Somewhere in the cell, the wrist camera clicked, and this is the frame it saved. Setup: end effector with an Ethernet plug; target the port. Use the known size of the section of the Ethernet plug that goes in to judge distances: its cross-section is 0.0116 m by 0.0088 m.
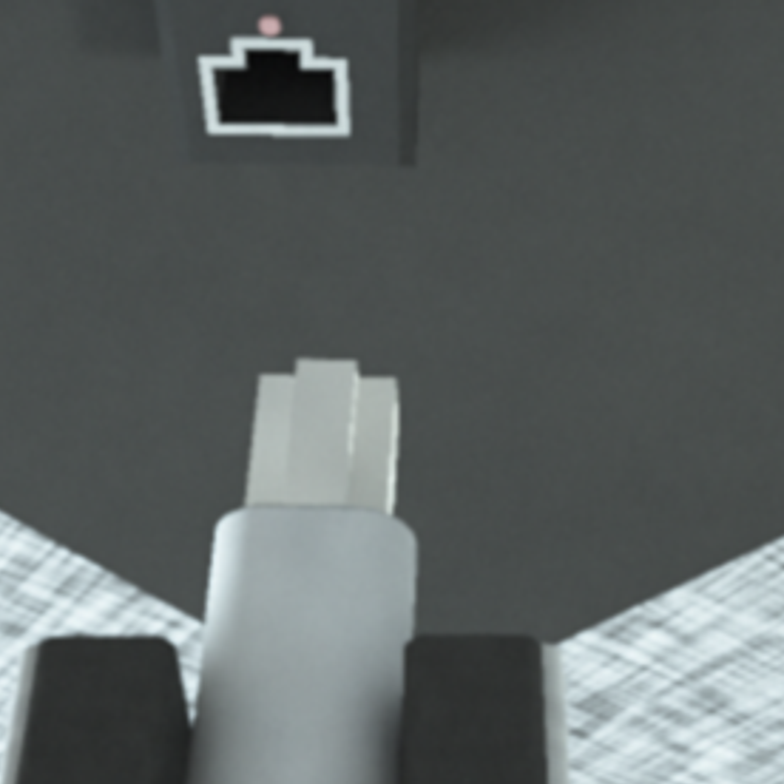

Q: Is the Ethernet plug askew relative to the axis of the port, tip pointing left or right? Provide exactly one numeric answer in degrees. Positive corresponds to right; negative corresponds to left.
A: 1.0
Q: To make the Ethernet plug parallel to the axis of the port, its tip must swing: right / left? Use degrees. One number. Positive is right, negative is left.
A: -1.0
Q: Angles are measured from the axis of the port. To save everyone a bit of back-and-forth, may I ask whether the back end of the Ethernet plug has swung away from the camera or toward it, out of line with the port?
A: Away
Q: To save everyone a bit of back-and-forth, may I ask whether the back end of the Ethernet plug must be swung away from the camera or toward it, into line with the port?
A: Toward
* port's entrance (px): (275, 96)
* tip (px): (330, 398)
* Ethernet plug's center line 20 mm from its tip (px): (313, 595)
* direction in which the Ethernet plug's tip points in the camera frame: [0.04, -0.86, 0.50]
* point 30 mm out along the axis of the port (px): (253, 315)
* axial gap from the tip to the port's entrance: 39.6 mm
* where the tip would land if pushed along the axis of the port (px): (349, 98)
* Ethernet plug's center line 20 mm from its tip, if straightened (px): (318, 585)
